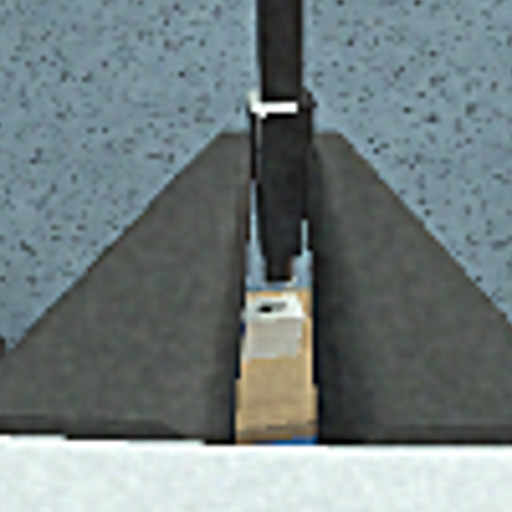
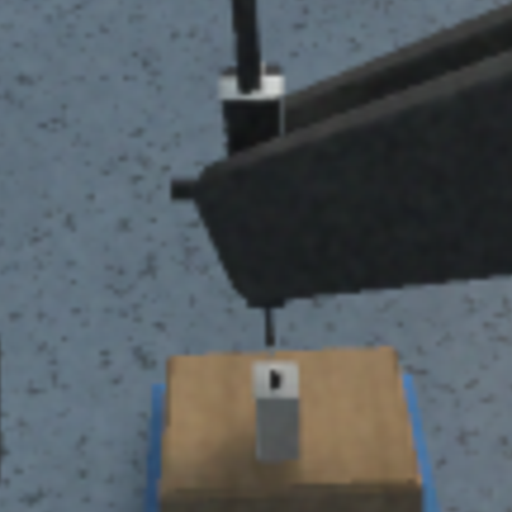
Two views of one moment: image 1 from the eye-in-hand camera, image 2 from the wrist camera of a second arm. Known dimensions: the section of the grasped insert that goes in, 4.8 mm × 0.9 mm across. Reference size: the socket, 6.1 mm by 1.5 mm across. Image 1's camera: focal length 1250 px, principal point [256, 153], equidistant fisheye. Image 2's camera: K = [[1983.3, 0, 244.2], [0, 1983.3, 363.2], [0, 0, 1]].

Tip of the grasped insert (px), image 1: [279, 288]
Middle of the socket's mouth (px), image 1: [271, 307]
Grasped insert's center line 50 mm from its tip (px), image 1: [280, 6]
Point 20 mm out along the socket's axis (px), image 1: [286, 208]
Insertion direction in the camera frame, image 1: [-0.11, 0.83, 0.55]
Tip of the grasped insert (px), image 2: [271, 348]
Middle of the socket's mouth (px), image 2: [276, 379]
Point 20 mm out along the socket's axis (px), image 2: [270, 226]
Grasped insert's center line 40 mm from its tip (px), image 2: [247, 40]
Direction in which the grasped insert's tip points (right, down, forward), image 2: [0.07, 0.85, 0.52]
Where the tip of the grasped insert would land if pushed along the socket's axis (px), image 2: [272, 375]
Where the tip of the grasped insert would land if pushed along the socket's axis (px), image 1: [277, 305]

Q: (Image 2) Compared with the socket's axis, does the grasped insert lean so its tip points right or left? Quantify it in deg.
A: Right, 2°

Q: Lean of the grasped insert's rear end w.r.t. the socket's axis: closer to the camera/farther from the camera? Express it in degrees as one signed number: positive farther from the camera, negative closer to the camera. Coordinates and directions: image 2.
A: -7

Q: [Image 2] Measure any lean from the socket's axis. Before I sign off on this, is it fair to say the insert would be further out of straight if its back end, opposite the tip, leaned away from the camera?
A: No

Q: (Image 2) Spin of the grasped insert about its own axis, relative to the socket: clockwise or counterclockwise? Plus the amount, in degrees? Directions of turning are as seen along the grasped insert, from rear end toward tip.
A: Unclear from this view: probably between 14° clockwise and 28° counterclockwise. I'd look again from closer, or from another side.
